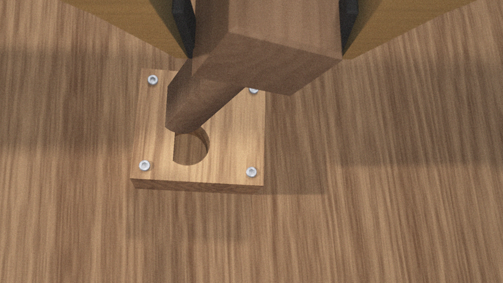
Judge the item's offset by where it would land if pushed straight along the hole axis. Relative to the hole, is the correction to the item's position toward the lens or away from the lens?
Toward the lens
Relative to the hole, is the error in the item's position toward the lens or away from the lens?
Away from the lens
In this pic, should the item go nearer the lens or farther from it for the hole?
Nearer
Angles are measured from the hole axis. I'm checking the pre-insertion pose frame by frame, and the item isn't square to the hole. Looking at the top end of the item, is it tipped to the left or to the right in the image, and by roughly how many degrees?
To the right, about 15.7°
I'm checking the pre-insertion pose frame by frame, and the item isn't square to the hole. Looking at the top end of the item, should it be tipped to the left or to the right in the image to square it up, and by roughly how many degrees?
To the left, about 15.7°
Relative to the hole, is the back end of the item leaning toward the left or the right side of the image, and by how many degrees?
Toward the right side, 15.7 degrees
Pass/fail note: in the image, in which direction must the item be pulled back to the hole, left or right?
Right
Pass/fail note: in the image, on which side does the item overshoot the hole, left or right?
Left
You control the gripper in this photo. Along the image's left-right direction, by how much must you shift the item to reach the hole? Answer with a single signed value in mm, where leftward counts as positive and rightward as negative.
-3.7 mm
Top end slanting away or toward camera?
away
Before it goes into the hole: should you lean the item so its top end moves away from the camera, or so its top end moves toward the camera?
toward
